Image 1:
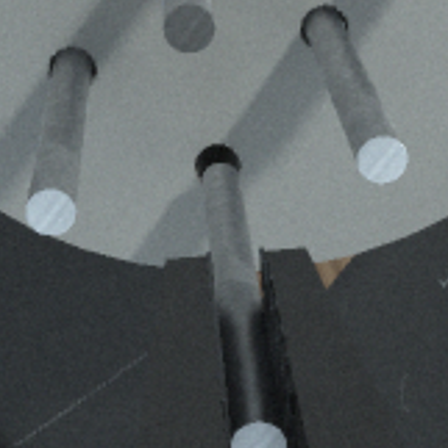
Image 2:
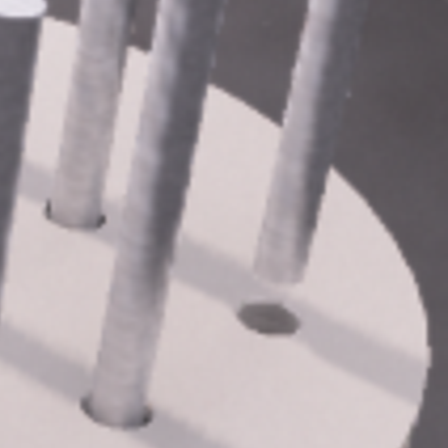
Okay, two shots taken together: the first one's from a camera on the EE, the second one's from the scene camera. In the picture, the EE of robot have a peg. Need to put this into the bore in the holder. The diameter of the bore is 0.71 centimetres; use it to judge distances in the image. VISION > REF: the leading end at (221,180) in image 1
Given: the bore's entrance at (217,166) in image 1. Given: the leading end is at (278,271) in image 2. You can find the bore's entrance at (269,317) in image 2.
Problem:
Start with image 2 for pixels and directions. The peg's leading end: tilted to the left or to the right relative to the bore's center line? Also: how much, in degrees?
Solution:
0°
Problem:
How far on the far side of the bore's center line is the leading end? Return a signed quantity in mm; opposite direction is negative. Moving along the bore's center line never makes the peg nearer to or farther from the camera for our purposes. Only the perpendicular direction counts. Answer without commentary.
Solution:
0.2
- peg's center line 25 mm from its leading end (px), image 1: (231,254)
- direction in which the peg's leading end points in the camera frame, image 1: [-0.01, -0.23, 0.97]
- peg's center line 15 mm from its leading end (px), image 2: (306,149)
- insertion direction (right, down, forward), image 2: [-0.17, 0.77, 0.61]
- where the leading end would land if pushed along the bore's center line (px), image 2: (268,316)
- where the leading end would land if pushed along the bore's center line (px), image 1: (218,166)
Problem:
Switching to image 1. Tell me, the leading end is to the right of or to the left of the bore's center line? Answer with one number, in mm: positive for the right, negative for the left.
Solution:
0.2
